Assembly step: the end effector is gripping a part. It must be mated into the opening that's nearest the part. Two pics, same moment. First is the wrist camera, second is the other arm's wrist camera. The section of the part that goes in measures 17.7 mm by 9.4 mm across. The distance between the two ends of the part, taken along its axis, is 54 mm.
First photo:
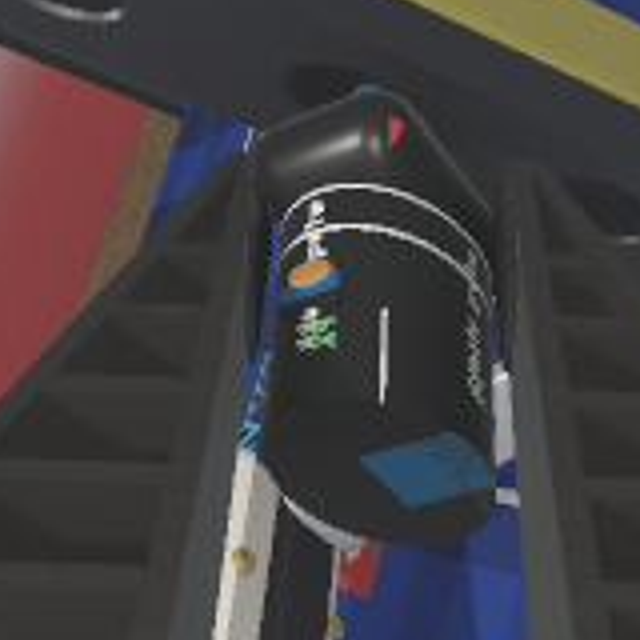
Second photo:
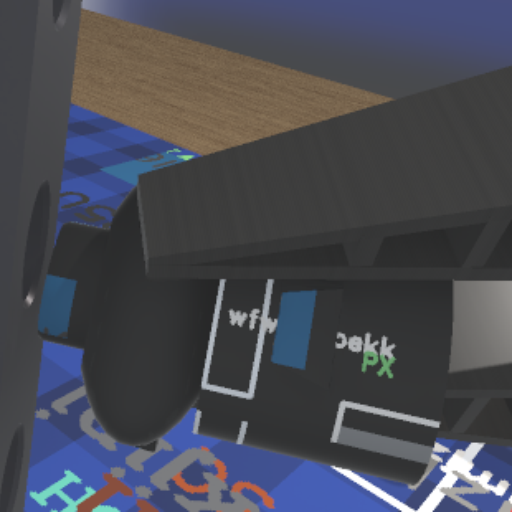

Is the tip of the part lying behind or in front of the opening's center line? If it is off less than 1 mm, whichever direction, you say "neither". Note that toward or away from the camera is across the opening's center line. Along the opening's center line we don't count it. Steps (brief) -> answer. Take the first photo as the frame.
The first photo: tip at [391, 125], opening at [348, 103]
The second photo: tip at [52, 278], opening at [36, 244]
Let g be the gap along the axis, d the offset away from the first photo's camera, and s the offset to the right in the first photo
s ≈ 5.8 mm
In the first photo it looks 2.7 mm out along the axis: 0.71 g + 0.7 d - 0.01 s = 2.7
In the second photo it looks 3.3 mm out along the axis: 0.97 g - 0.13 d + 0.19 s = 3.3
Solving: g = 2.5 mm, d = 1.4 mm
Answer: behind
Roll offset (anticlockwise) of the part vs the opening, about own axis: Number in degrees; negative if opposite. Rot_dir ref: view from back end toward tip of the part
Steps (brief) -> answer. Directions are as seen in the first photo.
Across its tip, its midline runs from [362, 136] to [420, 114]
Matched to the opening, that would run from [374, 145] to [408, 105]
So it's rolled about 30° clockwise
Answer: -30
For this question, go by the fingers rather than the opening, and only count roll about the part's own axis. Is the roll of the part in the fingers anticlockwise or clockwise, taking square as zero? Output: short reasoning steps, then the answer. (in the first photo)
Across its tip, its midline runs from [362, 136] to [420, 114]
Square in the fingers, that would run from [357, 124] to [424, 126]
So it's rolled about 31° anticlockwise
Answer: anticlockwise
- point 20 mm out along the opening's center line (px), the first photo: [342, 217]
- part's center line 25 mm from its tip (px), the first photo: [387, 273]
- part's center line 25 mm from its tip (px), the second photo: [219, 315]
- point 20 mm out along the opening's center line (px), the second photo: [172, 273]
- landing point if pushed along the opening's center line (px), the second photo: [36, 275]
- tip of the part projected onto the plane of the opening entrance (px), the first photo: [391, 112]
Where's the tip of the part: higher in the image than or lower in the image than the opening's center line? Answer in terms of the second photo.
lower
